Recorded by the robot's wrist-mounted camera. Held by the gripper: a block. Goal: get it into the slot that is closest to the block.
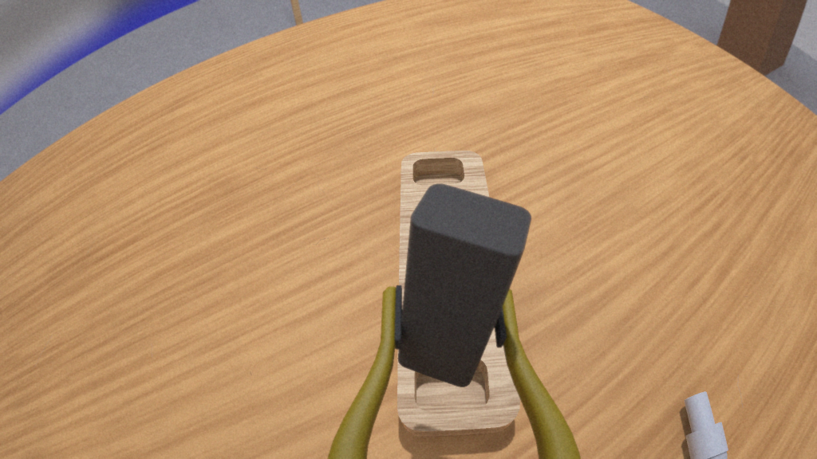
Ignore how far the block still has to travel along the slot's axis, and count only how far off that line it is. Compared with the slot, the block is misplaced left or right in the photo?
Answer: Left

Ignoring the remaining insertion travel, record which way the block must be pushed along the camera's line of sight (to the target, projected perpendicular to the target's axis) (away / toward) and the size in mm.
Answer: Away, 4.8 mm

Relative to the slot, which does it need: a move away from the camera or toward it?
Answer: away

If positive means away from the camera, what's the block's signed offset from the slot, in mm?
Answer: -4.8 mm

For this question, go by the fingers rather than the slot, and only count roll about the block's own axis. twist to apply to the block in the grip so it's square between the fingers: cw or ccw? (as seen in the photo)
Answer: ccw

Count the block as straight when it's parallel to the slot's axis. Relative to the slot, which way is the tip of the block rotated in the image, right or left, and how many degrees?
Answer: Left, 7 degrees

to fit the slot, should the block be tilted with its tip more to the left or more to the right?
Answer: right

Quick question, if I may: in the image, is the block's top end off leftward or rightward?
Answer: It is off 7° rightward.

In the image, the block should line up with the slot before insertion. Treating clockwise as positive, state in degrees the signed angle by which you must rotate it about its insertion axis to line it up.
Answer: -21°

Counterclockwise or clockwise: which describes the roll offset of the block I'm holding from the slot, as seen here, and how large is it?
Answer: Clockwise, 21°.

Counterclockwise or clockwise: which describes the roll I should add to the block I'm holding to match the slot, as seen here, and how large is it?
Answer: Counterclockwise, 21°.

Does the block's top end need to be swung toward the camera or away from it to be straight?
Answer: The top end needs to be swung toward the camera.

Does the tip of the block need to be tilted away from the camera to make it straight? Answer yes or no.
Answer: yes
